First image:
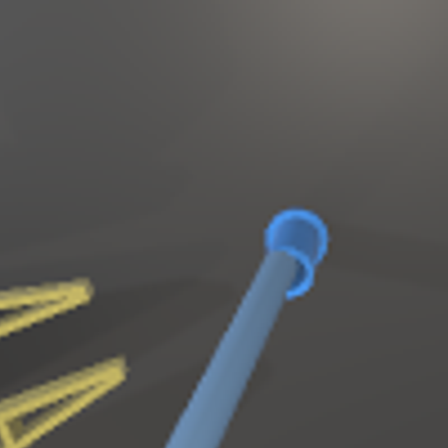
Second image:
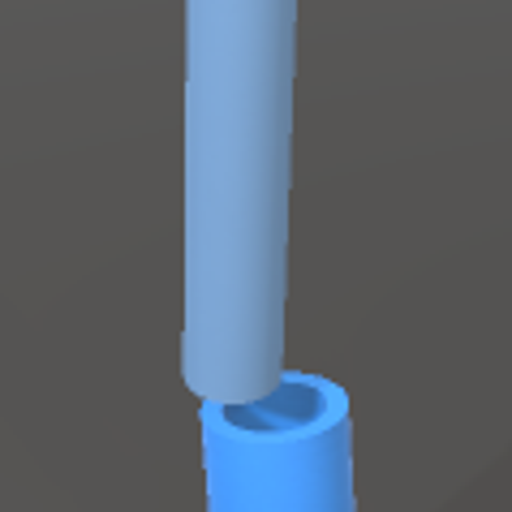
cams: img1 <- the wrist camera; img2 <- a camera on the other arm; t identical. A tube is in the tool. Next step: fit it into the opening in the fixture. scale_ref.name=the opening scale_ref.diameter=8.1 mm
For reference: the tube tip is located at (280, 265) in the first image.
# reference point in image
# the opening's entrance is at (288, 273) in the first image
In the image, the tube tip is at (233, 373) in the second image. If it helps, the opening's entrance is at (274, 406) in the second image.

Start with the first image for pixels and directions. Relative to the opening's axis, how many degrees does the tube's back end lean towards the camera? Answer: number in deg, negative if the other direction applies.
-11
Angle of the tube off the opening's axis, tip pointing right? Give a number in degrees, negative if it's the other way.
5
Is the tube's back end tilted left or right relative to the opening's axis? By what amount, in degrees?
left, 5 degrees
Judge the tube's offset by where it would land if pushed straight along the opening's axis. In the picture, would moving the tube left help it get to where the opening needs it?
No
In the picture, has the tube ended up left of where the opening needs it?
Yes
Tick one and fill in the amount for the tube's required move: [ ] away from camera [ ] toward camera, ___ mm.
Away from camera, 2.3 mm
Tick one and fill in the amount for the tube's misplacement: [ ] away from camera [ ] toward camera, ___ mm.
Toward camera, 2.3 mm
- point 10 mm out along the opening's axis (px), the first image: (283, 288)
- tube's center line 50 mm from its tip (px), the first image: (217, 396)
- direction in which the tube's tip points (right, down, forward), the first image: [0.19, -0.41, 0.89]
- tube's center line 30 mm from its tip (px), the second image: (241, 35)
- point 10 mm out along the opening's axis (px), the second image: (266, 290)
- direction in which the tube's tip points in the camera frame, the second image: [-0.11, 0.81, 0.57]
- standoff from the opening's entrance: 3.1 mm
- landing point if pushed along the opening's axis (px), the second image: (235, 409)
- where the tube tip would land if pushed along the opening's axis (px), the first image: (282, 261)
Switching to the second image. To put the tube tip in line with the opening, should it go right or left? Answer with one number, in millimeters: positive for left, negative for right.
-3.0
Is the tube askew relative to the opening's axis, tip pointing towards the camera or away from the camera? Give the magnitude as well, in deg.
away, 11 degrees
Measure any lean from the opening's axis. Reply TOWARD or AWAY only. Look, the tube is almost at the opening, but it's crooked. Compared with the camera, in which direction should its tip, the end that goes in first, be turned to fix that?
TOWARD
